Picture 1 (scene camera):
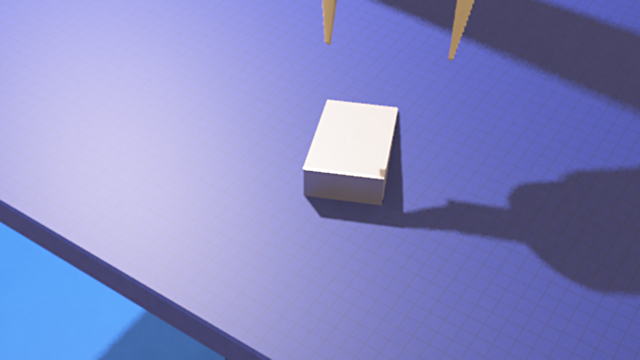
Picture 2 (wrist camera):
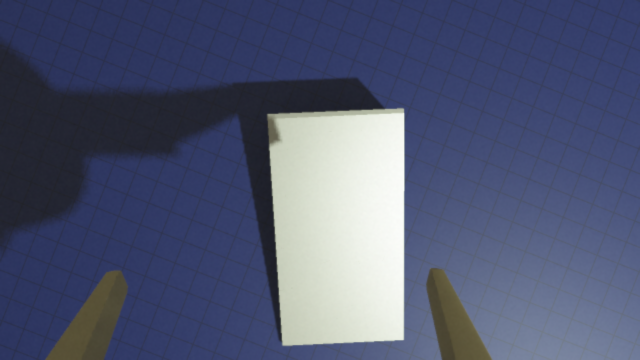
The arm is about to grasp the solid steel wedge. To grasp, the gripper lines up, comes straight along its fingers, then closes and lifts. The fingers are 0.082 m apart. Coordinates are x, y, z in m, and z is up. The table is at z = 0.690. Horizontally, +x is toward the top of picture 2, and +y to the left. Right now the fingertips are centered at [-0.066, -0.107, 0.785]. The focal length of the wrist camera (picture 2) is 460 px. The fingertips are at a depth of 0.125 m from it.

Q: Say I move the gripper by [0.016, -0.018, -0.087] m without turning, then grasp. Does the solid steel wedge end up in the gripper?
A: Yes

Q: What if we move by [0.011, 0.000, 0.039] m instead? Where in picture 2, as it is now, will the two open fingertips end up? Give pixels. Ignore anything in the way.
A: [36, 265] and [480, 262]

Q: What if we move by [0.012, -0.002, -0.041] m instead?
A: [176, 221] and [403, 219]
